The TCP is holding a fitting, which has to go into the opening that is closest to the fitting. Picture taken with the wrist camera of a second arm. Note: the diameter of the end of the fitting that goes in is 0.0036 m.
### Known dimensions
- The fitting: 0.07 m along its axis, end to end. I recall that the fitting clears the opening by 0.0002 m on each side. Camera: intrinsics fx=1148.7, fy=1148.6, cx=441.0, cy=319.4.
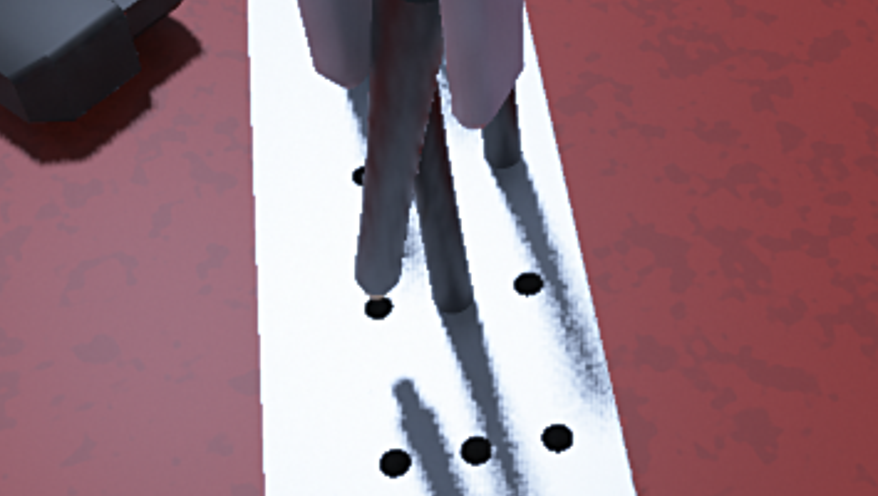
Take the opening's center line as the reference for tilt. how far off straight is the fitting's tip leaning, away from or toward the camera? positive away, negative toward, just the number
+20°
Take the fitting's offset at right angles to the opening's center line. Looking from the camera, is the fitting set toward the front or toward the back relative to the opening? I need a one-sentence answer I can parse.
It is set toward the front.
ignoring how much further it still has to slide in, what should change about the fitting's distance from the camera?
make it farther
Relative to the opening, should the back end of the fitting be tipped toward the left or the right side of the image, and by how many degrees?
Toward the left side, 6 degrees
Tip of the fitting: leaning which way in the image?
Left
